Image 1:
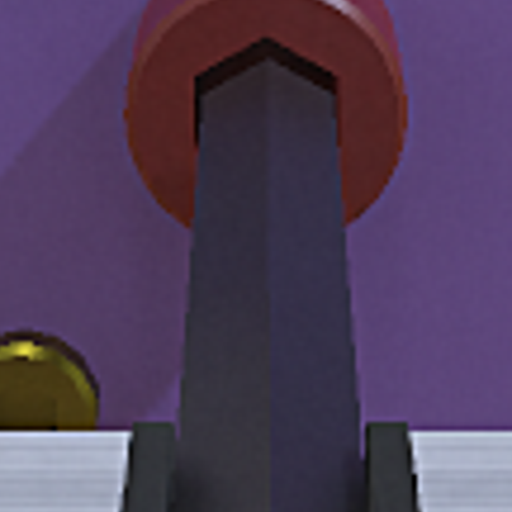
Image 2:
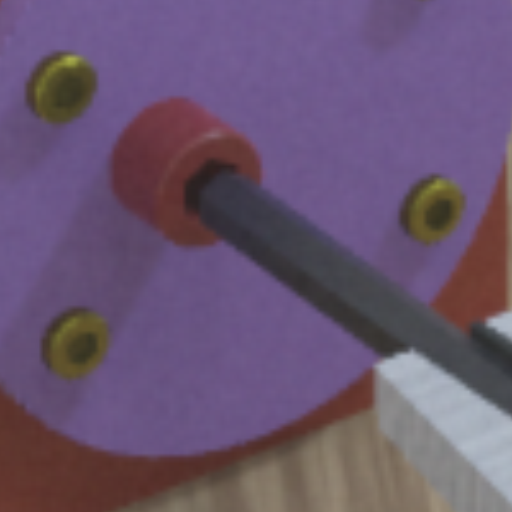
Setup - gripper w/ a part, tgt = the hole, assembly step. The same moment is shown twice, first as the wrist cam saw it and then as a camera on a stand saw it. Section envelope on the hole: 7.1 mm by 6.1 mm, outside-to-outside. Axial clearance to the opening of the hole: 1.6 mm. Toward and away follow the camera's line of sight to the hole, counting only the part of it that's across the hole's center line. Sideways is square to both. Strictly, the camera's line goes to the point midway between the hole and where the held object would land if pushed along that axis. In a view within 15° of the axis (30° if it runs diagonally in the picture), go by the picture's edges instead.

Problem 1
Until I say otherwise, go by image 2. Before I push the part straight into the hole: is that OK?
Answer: Yes. It's lined up and straight, so slide it straight in.

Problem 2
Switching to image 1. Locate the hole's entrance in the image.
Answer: (265, 117)

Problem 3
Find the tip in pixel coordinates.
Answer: (267, 128)

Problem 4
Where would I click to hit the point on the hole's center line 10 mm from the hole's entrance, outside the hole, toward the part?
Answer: (265, 193)

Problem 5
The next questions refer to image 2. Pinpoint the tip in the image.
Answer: (221, 198)

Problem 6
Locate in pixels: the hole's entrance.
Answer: (211, 191)

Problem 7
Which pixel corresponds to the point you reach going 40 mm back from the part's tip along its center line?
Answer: (471, 380)

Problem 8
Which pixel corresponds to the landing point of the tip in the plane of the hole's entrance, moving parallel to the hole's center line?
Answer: (212, 191)

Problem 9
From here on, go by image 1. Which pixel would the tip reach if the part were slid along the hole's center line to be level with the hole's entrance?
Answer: (267, 117)
